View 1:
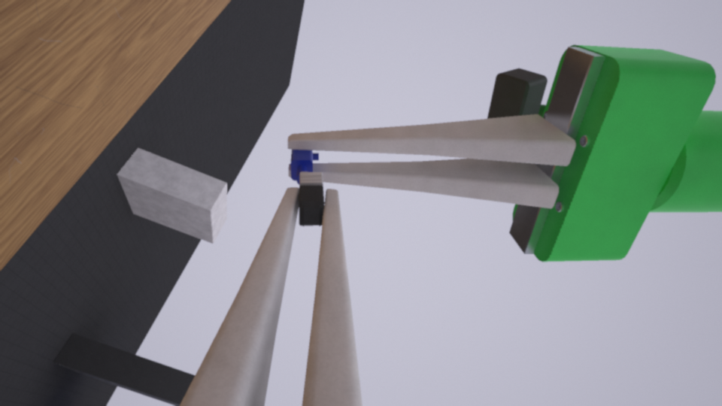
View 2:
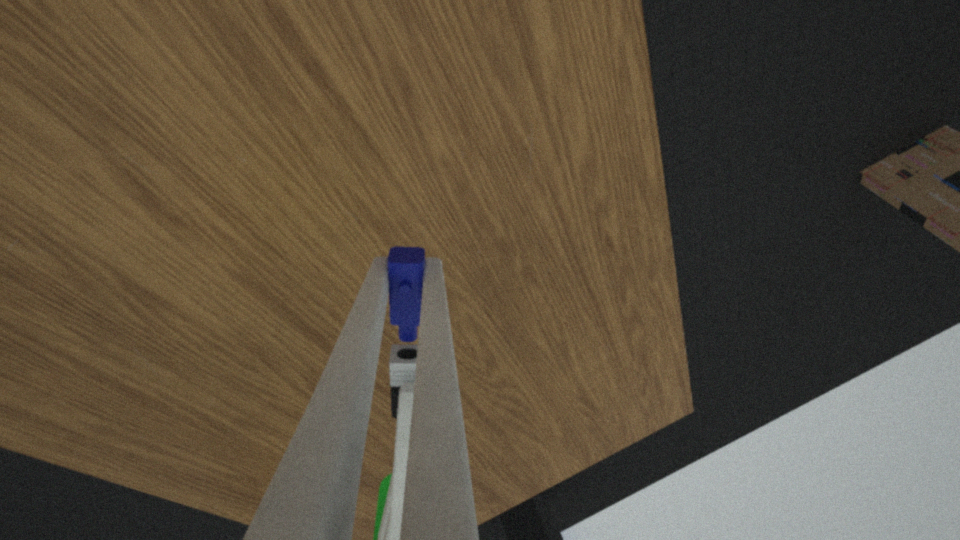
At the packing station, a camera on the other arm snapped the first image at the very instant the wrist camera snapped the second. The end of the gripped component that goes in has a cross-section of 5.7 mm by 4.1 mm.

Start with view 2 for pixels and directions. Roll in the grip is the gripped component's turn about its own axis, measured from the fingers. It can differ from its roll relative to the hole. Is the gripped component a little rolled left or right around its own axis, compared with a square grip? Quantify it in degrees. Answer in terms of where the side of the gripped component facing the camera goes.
1 degree left

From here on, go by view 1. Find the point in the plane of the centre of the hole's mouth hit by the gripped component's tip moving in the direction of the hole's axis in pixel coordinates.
(301, 183)

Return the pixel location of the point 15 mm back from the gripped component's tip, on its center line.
(302, 163)

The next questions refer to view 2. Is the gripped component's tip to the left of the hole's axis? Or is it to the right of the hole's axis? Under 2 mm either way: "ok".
ok

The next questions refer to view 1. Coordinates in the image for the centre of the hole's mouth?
(311, 183)

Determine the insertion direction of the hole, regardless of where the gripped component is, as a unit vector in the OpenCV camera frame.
[0.11, 0.52, -0.84]

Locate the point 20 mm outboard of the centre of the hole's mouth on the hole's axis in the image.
(310, 161)

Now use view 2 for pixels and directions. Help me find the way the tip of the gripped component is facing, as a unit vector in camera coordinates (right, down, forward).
[-0.05, 0.86, 0.51]

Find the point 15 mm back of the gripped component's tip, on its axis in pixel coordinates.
(407, 297)

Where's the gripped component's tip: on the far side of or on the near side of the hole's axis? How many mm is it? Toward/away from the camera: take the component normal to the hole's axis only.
3.9 mm to the far side

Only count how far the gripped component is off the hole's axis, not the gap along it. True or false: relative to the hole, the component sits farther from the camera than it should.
True

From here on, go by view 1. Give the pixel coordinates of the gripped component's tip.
(301, 179)

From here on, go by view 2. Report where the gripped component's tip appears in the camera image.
(408, 338)

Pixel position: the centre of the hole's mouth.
(407, 353)

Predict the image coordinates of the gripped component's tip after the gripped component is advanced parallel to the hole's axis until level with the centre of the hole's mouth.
(408, 345)

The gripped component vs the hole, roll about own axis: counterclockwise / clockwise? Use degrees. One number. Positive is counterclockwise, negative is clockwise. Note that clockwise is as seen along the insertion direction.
-1

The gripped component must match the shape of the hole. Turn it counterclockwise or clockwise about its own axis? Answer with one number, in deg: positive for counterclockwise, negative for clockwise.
1

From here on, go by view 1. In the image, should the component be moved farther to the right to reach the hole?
Yes

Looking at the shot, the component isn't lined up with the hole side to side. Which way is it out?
Left
